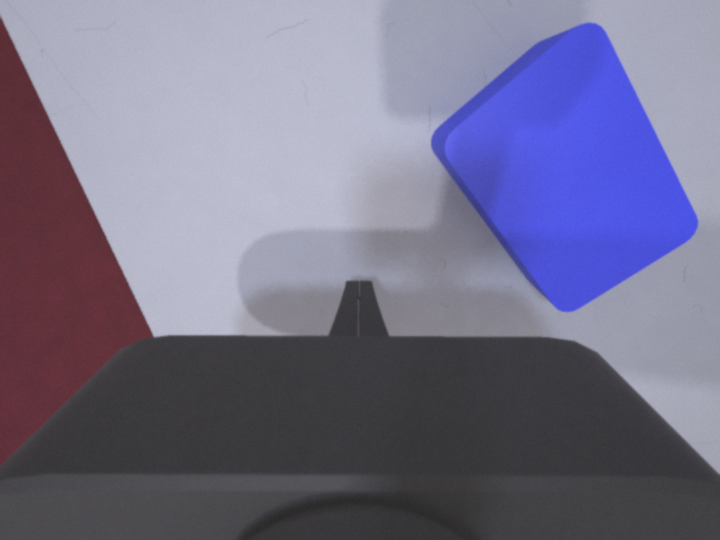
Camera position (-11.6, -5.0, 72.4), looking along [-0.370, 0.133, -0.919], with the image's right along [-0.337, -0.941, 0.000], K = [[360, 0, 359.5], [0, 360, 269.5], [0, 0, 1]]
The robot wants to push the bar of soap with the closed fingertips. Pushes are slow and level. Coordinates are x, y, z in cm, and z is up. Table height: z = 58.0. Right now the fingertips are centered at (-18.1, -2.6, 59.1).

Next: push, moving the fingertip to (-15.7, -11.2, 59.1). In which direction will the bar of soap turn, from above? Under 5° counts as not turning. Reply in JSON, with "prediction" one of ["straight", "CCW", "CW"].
{"prediction": "CW"}

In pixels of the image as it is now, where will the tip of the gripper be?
(561, 167)

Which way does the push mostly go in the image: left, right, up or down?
right

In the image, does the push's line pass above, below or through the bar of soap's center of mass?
Above it
